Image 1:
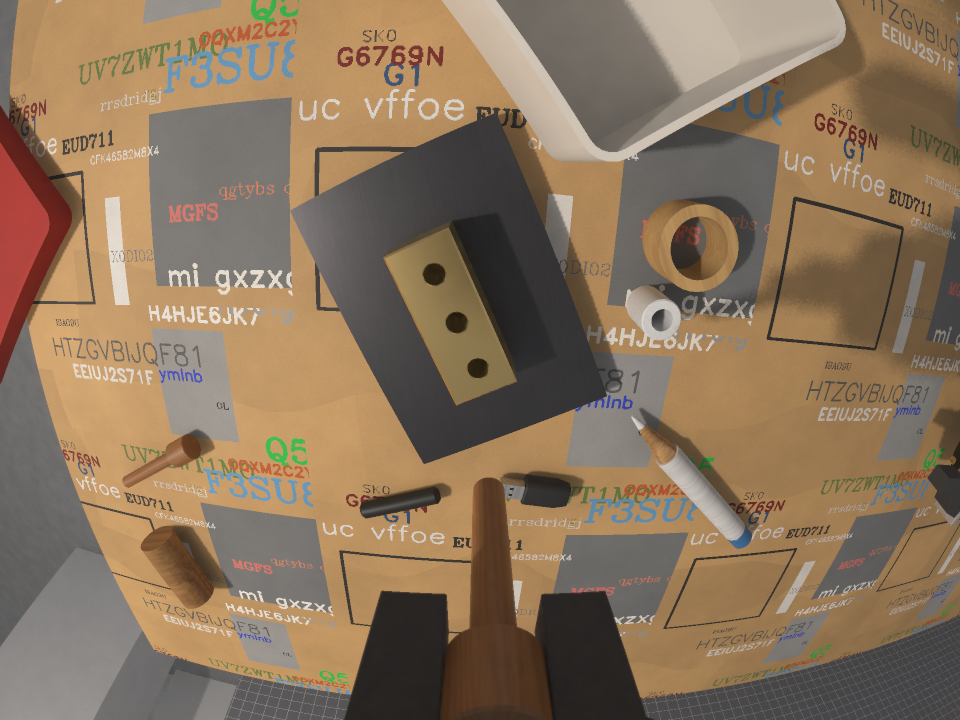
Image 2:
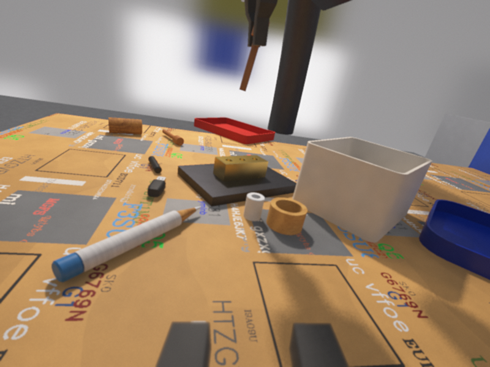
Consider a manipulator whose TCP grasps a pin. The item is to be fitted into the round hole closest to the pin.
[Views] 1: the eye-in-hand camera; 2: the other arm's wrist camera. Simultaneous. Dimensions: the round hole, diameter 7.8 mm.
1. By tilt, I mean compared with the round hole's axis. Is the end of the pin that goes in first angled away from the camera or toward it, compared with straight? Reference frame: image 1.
away

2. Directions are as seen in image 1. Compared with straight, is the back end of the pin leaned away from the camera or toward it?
Toward the camera

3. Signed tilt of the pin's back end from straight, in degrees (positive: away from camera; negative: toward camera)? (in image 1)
-8°

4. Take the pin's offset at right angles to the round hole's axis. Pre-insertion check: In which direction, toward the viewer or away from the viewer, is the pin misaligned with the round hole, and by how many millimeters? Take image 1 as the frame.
Toward the viewer, 2.4 mm

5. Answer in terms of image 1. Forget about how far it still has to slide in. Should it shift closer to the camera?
No

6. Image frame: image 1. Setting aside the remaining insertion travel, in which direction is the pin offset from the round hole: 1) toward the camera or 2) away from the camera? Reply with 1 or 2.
1

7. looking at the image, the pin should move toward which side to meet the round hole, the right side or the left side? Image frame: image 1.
the left side
